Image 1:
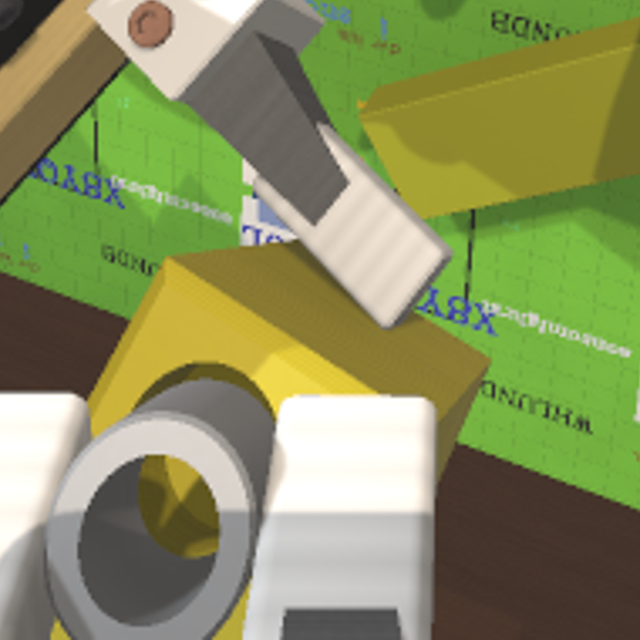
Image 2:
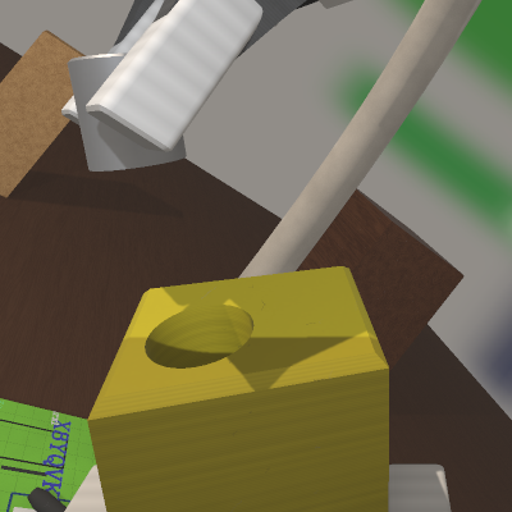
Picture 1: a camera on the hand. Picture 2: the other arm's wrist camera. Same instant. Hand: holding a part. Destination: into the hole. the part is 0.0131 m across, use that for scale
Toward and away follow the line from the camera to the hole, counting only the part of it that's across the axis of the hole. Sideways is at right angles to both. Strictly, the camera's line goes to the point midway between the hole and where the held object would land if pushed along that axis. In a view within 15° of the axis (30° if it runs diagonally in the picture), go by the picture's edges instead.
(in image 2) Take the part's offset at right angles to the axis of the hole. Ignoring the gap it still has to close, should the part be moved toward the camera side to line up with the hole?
Yes
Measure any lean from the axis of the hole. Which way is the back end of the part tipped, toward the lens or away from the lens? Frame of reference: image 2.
Away from the lens
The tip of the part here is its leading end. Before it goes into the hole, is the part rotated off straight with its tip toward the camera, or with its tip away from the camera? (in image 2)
It's rotated with its tip toward the camera.
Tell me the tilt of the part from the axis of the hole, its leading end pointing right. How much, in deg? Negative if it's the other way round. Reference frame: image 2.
2
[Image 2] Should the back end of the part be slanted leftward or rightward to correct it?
It should be slanted rightward.
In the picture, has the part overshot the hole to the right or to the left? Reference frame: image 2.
It has overshot to the left.
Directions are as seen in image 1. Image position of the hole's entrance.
(198, 461)
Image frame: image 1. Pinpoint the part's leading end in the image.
(197, 484)
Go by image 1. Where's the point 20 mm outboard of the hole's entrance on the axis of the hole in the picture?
(114, 513)
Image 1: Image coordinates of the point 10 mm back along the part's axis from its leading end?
(167, 517)
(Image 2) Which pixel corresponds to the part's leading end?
(139, 162)
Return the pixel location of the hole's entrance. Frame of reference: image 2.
(201, 333)
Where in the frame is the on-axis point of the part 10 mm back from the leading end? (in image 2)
(127, 94)
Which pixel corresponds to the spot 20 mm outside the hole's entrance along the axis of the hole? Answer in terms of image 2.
(186, 212)
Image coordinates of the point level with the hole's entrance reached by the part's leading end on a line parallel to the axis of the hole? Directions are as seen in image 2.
(162, 317)
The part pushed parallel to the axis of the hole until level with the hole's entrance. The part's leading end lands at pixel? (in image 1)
(290, 423)
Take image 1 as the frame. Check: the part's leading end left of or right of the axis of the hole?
right
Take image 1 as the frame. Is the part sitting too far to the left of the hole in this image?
No
